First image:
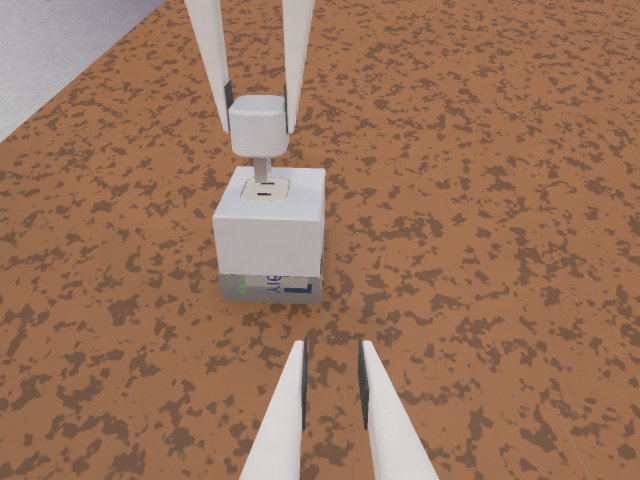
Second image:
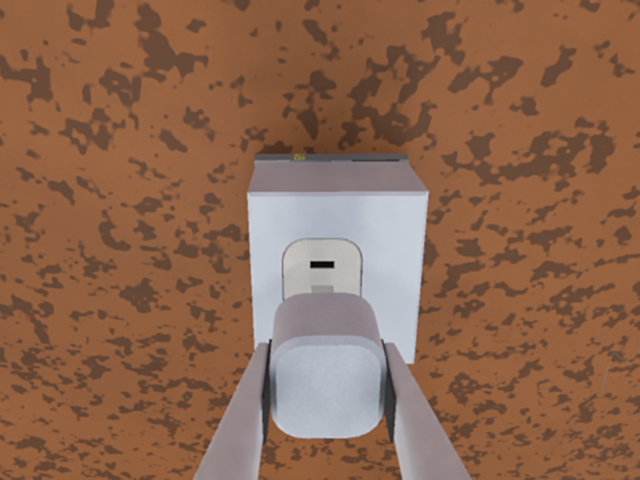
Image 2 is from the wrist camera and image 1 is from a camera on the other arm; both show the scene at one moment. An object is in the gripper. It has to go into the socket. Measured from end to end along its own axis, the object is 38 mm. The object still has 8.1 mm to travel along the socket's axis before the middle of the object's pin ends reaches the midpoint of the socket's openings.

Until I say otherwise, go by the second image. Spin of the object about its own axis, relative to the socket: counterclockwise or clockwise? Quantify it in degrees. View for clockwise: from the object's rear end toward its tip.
0°

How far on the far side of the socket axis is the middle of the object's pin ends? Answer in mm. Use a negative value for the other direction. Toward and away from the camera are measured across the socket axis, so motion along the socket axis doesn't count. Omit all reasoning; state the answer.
3

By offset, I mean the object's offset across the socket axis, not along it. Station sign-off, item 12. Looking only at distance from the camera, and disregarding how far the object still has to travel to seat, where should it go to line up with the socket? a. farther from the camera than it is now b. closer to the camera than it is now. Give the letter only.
b

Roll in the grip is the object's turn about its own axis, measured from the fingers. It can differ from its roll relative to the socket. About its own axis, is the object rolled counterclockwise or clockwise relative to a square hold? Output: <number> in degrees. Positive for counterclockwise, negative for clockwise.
0

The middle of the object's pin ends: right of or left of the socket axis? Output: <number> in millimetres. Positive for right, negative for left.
-1

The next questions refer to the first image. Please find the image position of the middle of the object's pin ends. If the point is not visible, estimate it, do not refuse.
(263,177)

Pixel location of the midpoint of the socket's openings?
(265,188)

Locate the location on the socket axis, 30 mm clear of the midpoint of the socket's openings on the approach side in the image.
(262,134)

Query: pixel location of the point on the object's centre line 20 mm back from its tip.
(261,140)

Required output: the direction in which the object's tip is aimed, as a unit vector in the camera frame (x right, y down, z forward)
[-0.01, 0.84, 0.54]

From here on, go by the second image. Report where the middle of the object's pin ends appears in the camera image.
(321,306)

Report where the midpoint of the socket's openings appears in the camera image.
(322,283)

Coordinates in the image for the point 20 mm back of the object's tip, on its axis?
(324,346)

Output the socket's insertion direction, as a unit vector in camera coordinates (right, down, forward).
[-0.02, -0.37, 0.93]

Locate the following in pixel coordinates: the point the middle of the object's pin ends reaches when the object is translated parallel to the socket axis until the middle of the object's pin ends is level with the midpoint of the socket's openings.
(320,293)

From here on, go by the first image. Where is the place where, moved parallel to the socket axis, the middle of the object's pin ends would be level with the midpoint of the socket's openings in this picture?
(264,191)
